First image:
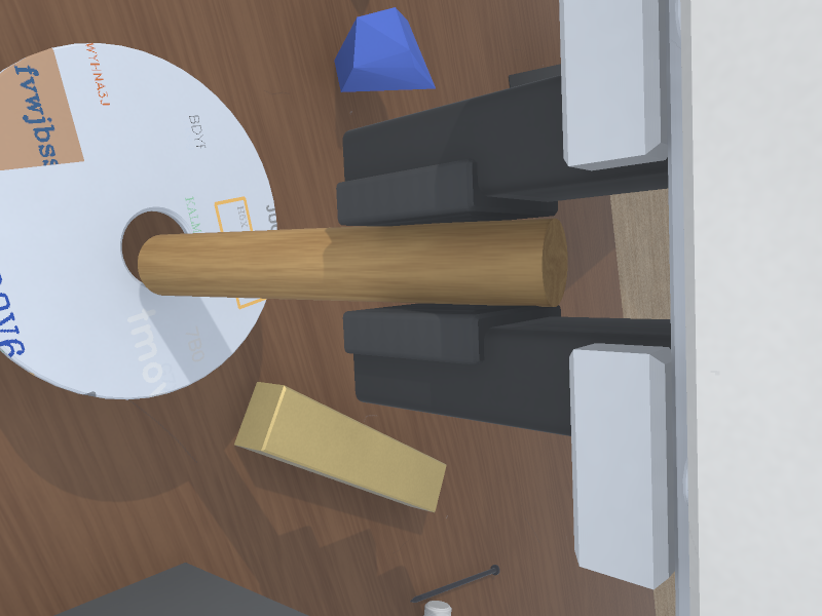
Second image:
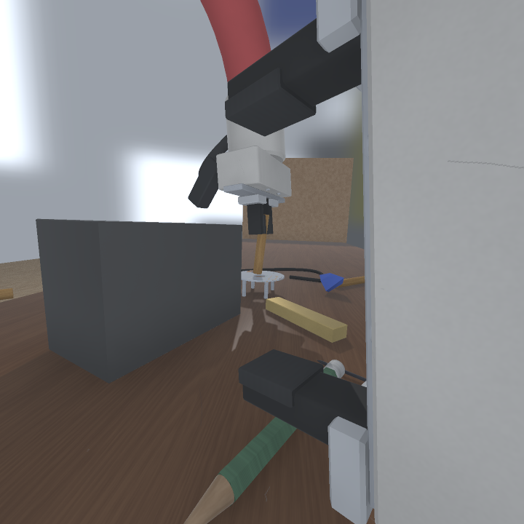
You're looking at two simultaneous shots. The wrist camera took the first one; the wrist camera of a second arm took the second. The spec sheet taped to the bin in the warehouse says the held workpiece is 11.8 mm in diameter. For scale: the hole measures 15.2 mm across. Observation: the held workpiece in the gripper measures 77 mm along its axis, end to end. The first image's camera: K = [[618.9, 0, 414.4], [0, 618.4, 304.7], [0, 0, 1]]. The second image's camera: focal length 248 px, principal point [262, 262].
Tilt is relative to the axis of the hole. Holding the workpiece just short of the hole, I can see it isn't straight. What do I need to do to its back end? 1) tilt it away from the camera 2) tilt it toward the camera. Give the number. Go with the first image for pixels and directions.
2
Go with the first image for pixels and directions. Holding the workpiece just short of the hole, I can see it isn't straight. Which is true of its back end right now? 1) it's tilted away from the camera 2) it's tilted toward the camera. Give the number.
1
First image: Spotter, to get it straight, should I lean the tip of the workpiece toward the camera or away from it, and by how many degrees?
Away from the camera, 6°
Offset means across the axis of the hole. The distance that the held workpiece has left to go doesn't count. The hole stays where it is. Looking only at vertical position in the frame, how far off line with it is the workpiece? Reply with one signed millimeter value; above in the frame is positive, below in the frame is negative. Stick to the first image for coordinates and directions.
-3.2 mm
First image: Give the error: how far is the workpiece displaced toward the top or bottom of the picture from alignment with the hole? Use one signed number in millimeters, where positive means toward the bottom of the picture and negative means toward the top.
+3.2 mm
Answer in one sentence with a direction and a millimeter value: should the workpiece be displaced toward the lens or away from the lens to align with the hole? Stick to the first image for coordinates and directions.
It should be displaced 2.0 mm away from the lens.
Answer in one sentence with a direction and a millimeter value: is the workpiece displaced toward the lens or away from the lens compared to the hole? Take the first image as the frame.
It is displaced 2.0 mm toward the lens.
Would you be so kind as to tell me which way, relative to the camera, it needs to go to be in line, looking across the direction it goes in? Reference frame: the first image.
Away from the camera
